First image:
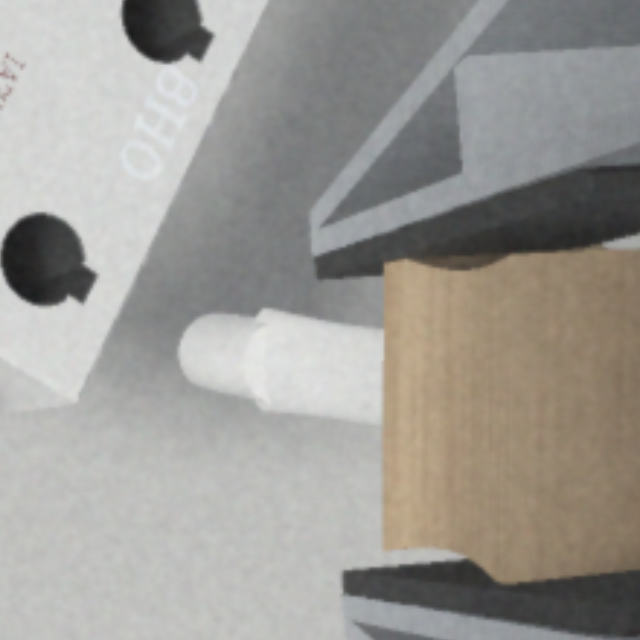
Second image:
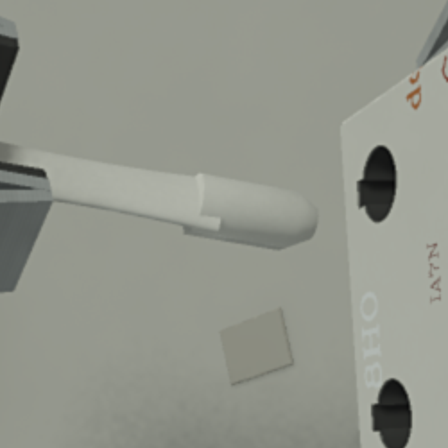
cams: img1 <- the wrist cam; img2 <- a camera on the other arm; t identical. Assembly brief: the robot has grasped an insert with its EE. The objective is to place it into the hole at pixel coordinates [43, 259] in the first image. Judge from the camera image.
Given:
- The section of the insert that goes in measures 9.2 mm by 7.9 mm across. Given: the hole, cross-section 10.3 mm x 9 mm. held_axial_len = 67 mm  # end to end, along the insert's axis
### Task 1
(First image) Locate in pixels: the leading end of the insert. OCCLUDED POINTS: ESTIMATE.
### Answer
(202, 349)
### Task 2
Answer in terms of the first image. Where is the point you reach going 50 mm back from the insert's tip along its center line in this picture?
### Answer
(482, 394)
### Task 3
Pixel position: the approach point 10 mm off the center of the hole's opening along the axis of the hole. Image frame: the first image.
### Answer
(88, 245)
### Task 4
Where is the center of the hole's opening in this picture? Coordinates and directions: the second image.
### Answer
(378, 184)
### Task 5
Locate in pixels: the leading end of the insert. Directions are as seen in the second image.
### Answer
(311, 223)
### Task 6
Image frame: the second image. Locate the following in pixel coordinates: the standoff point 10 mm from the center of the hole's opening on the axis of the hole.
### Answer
(304, 184)
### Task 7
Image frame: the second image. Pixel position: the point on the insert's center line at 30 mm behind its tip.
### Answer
(108, 186)
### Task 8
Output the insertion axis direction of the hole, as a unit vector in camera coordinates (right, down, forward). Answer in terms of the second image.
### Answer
[0.97, -0.07, 0.24]
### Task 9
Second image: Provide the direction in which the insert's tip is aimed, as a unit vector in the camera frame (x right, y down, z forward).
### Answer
[0.96, 0.11, 0.24]
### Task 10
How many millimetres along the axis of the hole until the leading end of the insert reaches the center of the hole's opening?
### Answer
0.6 mm
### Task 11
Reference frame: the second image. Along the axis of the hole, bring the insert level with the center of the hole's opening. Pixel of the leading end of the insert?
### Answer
(315, 223)
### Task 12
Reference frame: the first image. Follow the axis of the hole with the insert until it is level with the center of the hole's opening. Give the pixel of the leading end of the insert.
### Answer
(199, 350)
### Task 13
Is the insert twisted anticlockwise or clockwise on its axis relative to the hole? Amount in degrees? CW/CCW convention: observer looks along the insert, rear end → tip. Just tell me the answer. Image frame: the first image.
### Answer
anticlockwise, 33 degrees
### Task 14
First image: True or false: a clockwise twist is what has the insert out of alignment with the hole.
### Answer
False
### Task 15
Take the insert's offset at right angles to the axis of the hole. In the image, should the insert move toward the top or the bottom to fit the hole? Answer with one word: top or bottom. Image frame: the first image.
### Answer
top
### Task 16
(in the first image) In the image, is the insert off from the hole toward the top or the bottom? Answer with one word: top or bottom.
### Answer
bottom
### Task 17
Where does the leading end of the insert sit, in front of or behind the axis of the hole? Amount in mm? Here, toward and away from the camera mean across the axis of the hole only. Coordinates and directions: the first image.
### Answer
behind, 15.1 mm
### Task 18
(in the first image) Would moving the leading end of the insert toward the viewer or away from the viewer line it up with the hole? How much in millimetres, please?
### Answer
toward, 15.1 mm
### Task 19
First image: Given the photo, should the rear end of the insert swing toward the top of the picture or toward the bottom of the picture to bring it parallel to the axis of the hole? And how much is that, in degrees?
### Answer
up, 8 degrees
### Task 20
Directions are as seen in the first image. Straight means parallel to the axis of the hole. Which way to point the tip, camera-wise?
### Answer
Toward the camera.
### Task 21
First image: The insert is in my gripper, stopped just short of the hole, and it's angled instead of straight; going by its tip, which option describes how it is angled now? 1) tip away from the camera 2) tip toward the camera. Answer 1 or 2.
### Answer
1
